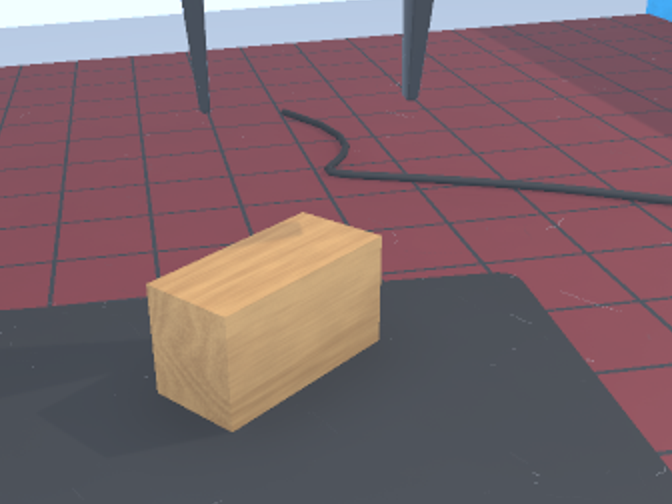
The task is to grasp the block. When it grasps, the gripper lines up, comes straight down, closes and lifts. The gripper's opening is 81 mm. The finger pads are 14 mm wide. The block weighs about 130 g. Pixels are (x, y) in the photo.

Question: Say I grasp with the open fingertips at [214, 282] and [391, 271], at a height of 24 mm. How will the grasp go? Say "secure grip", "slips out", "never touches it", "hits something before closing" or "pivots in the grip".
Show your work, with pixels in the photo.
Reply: Way in: clear.
The fingers overlap it by 27 mm from their tips.
They meet a corner or a slope.
That's too steep for friction to hold.
Answer: slips out
